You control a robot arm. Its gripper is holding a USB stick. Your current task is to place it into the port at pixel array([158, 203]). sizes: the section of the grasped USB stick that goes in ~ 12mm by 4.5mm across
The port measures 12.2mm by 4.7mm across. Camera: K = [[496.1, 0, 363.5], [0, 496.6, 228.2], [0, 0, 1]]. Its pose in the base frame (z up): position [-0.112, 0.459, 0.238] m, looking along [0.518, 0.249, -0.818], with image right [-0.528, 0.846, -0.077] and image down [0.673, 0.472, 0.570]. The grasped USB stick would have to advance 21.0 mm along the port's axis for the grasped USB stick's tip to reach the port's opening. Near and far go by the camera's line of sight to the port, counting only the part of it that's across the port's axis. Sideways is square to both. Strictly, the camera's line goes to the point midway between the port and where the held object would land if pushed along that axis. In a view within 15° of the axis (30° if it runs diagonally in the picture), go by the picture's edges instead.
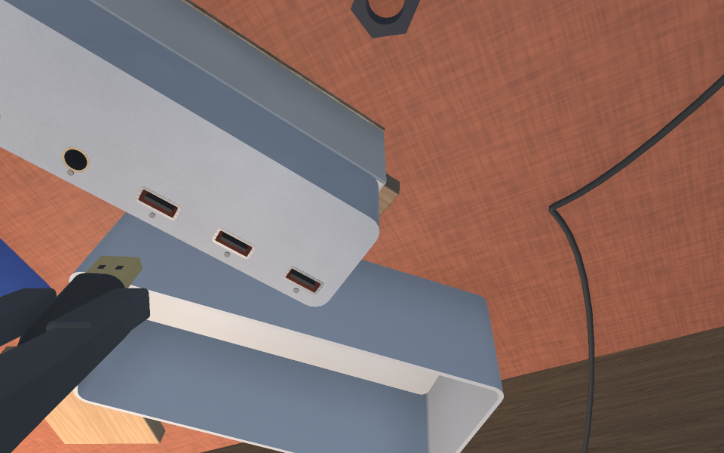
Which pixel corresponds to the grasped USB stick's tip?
[122, 262]
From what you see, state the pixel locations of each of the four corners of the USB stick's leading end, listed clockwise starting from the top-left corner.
[100, 255], [139, 256], [143, 268], [104, 267]
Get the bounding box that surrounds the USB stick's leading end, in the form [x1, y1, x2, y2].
[100, 255, 143, 268]
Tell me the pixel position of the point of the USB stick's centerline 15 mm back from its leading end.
[95, 293]
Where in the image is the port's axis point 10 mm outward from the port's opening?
[146, 218]
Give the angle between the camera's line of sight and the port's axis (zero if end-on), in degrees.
35°
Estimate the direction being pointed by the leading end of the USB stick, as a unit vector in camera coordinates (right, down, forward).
[0.07, -0.53, 0.85]
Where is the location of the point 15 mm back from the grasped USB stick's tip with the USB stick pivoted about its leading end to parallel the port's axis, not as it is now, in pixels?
[98, 292]
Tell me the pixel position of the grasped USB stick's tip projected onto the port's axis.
[131, 236]
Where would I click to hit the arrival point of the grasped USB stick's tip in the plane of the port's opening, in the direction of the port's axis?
[149, 227]
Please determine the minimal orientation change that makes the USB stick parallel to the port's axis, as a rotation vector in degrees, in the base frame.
[-2, -4, 0]
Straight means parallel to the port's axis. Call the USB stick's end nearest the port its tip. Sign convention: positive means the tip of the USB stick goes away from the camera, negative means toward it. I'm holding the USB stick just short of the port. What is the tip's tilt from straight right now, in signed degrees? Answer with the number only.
-4
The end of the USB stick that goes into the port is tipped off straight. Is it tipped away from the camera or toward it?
toward
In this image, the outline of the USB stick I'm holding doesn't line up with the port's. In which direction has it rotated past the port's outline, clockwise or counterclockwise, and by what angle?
Counterclockwise, 33°.
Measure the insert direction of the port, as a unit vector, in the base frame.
[0.11, 0.00, -0.99]
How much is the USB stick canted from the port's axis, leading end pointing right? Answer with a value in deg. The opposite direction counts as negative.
1
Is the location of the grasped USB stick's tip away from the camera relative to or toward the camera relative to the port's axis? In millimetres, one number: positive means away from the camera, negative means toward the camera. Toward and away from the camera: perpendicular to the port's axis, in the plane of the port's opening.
10
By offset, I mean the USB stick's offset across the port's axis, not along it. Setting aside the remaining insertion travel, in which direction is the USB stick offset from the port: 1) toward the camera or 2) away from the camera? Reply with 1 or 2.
2
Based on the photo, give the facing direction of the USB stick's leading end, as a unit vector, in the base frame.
[0.05, 0.02, -1.00]
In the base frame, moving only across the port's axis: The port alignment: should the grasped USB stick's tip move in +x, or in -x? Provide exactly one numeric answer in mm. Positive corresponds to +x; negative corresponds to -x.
-10
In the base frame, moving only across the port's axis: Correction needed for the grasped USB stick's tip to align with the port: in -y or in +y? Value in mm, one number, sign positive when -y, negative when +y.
1
